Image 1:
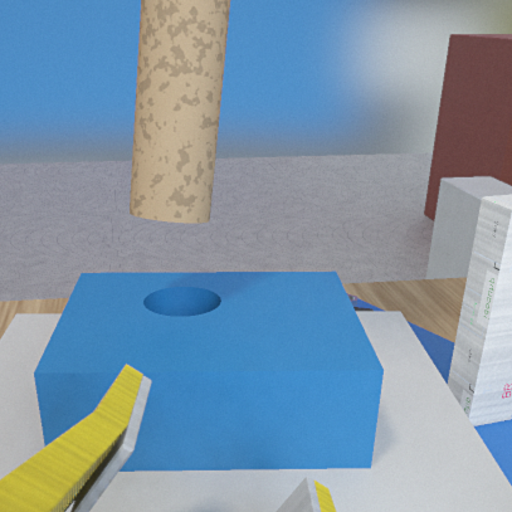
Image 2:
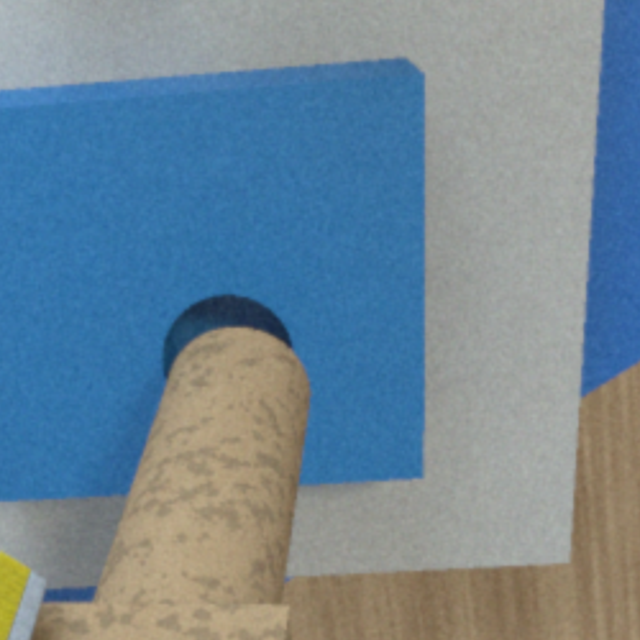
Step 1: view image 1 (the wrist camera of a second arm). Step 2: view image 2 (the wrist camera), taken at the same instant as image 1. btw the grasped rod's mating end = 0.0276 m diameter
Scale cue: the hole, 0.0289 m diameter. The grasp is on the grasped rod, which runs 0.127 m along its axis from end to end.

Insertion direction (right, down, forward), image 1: [0.00, 0.88, 0.48]
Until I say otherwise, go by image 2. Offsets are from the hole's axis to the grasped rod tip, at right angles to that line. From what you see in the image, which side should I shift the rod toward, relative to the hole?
The left
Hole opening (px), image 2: (227, 360)
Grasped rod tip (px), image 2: (239, 393)
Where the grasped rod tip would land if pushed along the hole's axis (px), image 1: (173, 304)
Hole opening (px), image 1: (182, 300)
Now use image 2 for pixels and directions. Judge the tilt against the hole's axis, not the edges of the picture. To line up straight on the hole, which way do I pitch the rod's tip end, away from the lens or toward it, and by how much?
Away from the lens, 10°
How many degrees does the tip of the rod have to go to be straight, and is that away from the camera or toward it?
10°, away from the camera
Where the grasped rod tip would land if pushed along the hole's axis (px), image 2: (242, 343)
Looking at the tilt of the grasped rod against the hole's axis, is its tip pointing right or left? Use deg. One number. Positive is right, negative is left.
+5
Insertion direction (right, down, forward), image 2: [0.05, -0.46, 0.89]
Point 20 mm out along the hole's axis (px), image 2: (225, 390)
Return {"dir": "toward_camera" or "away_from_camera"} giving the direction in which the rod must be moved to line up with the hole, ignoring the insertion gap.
{"dir": "away_from_camera"}
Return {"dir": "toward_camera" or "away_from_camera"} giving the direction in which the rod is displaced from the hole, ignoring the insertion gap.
{"dir": "toward_camera"}
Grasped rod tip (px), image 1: (169, 216)
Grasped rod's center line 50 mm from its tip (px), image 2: (203, 542)
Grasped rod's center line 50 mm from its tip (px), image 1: (181, 57)
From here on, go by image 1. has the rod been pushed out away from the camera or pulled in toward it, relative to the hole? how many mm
pulled in toward the camera, 3.4 mm
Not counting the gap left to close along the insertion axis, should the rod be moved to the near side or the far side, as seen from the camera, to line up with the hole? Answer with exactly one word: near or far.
far
